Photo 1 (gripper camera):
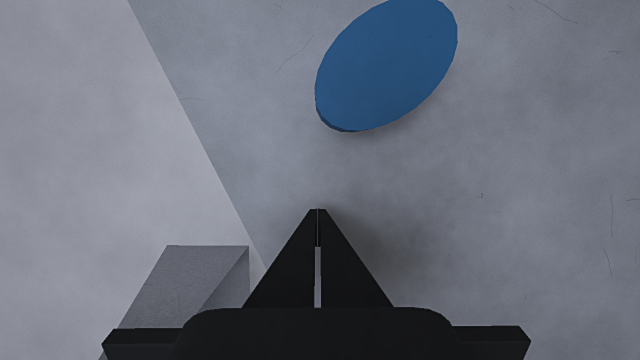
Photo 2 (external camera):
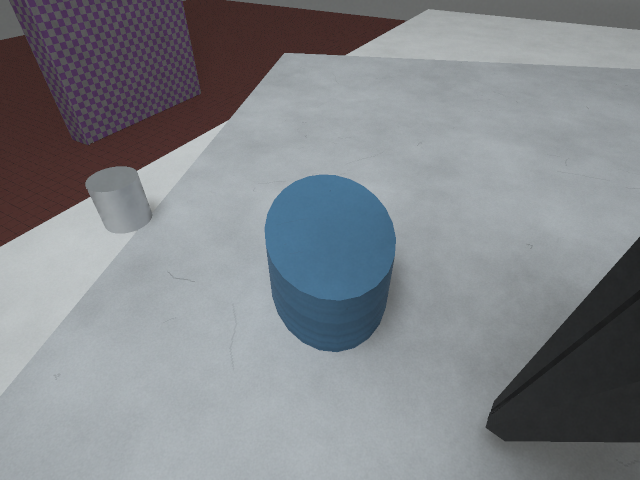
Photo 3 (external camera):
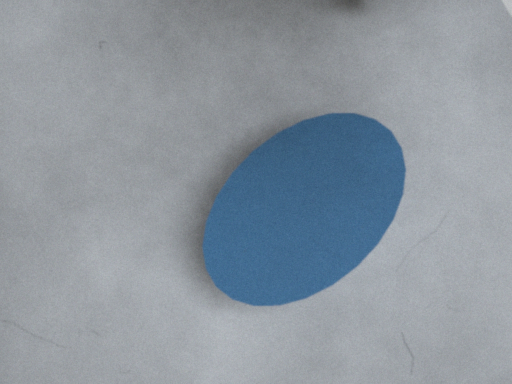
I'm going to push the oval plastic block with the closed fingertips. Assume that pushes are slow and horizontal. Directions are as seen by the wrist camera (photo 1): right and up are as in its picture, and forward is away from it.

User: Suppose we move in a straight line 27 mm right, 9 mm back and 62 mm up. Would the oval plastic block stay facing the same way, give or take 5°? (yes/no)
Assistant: yes
